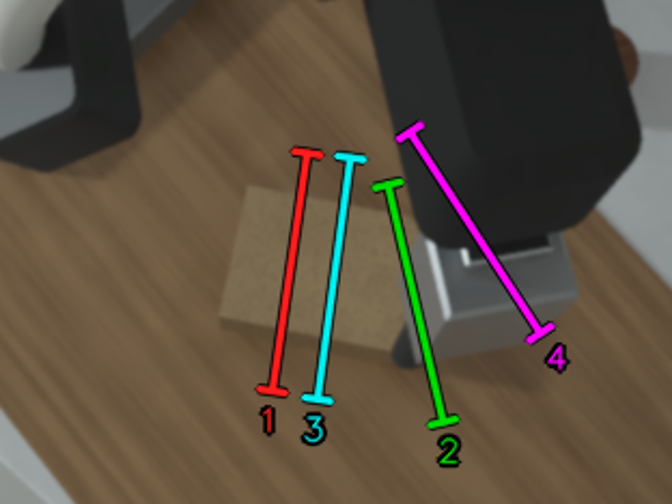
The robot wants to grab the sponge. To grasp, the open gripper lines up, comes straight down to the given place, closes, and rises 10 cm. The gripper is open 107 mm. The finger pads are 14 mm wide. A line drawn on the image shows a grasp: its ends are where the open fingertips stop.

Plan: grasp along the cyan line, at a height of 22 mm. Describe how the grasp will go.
It's held firmly, and lifts cleanly.
